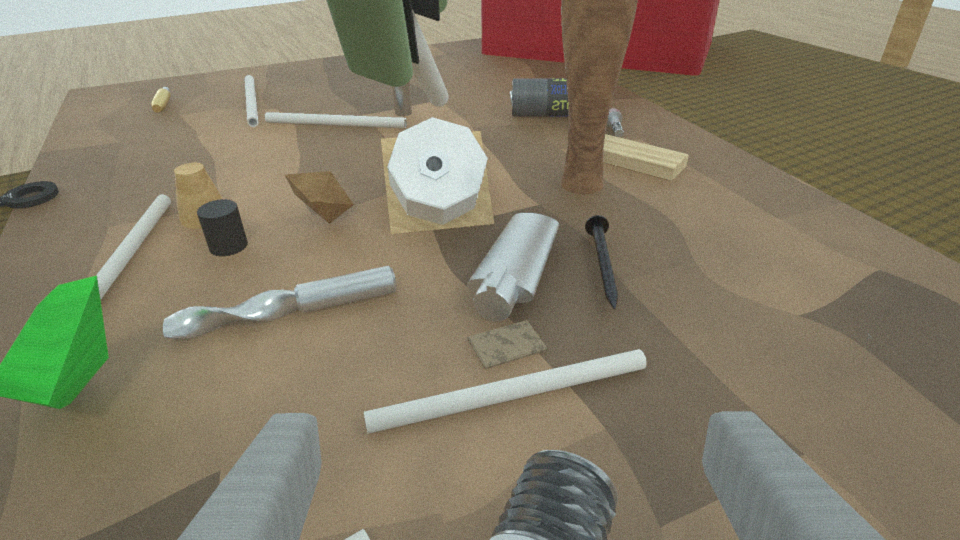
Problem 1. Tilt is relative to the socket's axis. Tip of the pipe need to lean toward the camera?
Yes
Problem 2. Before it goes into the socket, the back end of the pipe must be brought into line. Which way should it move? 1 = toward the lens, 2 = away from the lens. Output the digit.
2
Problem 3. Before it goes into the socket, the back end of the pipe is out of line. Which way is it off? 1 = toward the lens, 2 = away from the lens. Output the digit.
1
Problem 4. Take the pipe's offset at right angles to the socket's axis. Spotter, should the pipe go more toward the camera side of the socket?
No
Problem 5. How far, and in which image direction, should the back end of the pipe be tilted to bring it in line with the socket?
7° to the right
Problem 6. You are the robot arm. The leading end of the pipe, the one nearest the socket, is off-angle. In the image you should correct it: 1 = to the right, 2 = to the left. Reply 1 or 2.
2
